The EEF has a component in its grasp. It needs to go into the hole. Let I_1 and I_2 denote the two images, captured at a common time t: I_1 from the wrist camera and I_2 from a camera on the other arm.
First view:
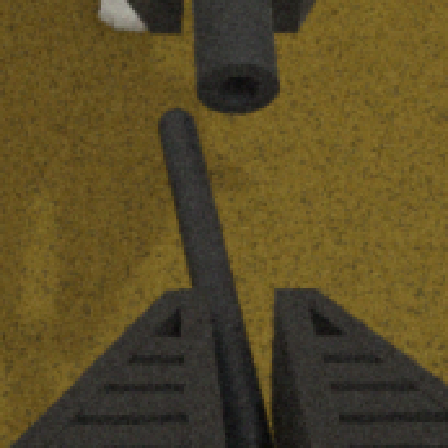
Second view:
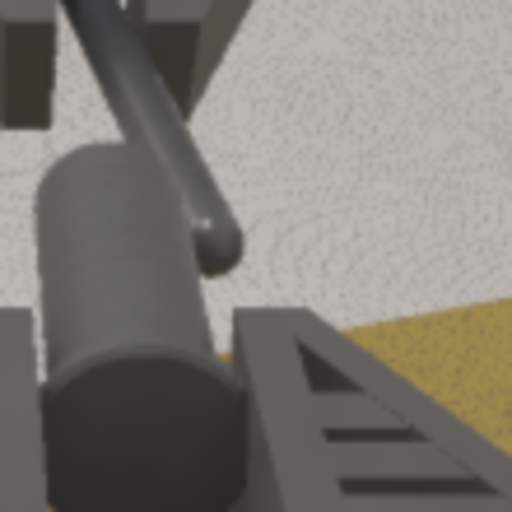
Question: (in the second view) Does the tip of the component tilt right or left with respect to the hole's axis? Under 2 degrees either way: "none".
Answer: Right
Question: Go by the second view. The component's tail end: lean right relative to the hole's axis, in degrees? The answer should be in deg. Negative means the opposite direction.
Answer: -8
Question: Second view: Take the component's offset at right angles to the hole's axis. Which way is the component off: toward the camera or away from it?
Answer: Away from the camera, 6.0 mm.
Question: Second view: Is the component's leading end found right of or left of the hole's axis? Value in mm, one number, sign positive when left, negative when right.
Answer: -7.1
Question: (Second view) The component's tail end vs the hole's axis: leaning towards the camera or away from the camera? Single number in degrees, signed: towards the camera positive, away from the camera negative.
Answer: +3
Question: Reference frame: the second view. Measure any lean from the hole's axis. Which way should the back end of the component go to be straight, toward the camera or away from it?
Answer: Away from the camera, by 3°.
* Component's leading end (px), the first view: [173, 112]
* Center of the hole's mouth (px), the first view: [237, 89]
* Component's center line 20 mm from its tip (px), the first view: [203, 240]
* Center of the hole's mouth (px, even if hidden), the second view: [108, 208]
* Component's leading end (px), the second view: [219, 261]
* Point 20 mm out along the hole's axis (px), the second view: [90, 86]
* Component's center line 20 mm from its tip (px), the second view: [153, 130]
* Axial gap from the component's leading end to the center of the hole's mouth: 0.2 mm
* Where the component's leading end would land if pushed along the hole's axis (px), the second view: [219, 263]
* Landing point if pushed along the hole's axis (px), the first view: [173, 111]
